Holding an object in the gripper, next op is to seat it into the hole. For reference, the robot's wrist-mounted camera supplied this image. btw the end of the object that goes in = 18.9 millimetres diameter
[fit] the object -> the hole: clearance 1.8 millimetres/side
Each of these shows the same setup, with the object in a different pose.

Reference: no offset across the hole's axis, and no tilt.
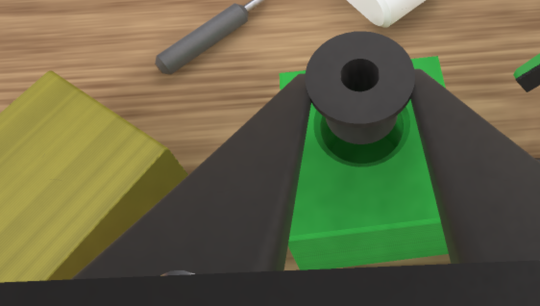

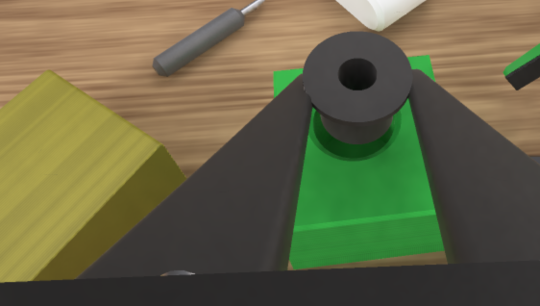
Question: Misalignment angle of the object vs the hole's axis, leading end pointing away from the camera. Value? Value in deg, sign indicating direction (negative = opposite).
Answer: 1
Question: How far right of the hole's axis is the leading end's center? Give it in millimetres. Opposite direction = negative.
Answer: 1
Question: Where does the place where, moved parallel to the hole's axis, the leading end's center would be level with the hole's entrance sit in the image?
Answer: (357, 125)
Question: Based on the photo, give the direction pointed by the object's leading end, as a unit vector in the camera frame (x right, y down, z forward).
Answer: [-0.02, 0.56, 0.83]
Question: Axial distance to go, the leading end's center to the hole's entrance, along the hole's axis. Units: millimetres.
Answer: 7 mm

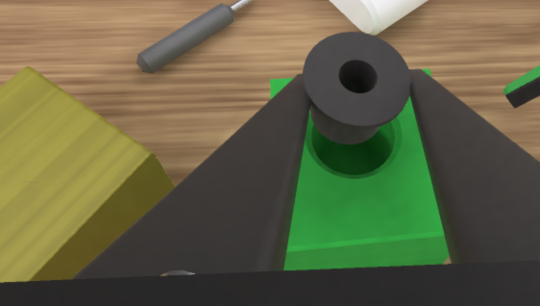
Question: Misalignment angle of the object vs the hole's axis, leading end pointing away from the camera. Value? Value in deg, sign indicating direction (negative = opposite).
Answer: 0
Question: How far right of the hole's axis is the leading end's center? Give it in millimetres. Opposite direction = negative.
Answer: -2
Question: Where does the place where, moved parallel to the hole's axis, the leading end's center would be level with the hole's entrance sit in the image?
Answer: (345, 123)
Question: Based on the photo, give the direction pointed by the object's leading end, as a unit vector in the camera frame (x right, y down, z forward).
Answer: [-0.18, 0.52, 0.83]
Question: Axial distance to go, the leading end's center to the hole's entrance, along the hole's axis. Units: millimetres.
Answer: 7 mm

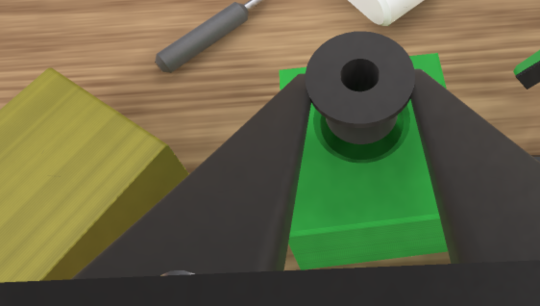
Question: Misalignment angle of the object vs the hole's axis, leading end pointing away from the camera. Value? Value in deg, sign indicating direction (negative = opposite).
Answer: 0
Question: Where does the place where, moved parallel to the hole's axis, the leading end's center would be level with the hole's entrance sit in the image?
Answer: (361, 121)
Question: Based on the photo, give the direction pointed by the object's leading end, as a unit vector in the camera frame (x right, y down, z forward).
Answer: [0.02, 0.54, 0.84]
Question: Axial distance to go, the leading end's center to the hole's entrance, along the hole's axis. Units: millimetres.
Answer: 5 mm

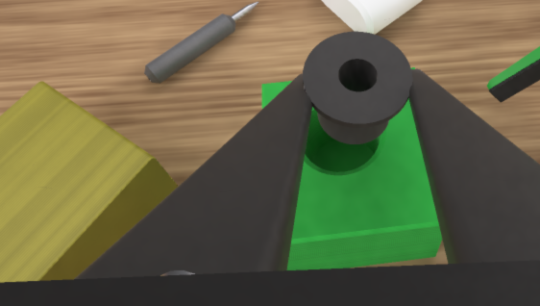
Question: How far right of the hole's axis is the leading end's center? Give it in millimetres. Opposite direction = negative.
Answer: 4
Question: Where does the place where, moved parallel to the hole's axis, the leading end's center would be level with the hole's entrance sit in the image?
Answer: (355, 133)
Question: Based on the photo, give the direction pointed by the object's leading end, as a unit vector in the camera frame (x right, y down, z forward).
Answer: [-0.07, 0.54, 0.84]
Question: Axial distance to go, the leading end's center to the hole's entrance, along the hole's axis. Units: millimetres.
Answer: 13 mm

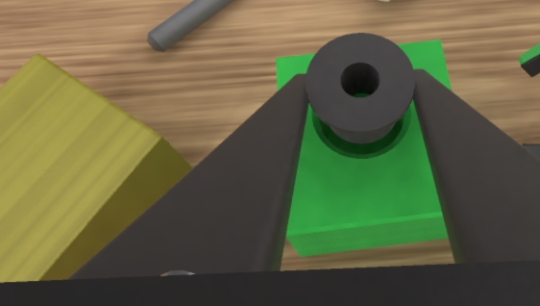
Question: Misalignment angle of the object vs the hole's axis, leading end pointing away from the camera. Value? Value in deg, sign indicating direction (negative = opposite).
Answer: 0
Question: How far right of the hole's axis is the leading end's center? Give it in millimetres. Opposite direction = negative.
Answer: 0
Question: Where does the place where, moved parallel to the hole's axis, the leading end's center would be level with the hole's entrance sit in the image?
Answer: (361, 109)
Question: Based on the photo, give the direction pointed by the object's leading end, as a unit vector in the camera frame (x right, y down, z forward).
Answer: [0.02, 0.45, 0.89]
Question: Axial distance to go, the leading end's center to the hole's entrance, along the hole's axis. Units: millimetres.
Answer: 0 mm

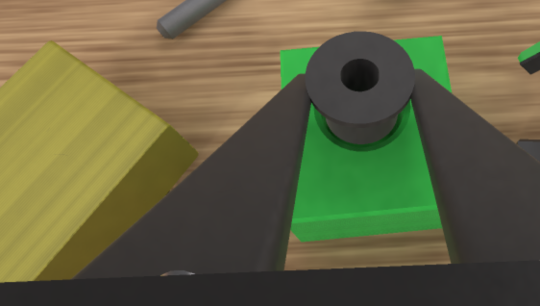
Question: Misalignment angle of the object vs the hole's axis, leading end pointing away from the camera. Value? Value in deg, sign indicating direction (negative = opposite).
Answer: -8
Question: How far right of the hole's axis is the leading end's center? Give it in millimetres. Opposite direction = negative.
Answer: 0
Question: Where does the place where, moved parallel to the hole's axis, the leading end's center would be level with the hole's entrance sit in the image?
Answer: (361, 116)
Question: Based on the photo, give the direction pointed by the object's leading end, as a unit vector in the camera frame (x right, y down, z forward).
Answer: [0.02, 0.54, 0.84]
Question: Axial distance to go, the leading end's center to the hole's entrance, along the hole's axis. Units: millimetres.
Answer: 4 mm

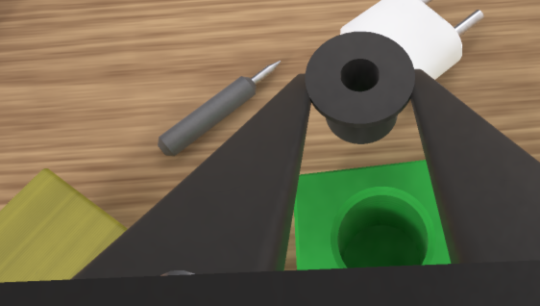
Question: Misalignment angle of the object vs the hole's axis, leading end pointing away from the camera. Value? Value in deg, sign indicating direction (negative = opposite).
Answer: 0
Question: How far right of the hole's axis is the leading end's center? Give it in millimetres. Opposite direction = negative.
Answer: -5
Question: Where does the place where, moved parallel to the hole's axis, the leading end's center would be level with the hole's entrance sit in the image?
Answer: (362, 131)
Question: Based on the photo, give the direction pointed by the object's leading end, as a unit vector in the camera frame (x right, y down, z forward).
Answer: [0.02, 0.54, 0.84]
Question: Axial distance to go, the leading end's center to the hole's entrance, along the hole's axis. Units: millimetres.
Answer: 11 mm
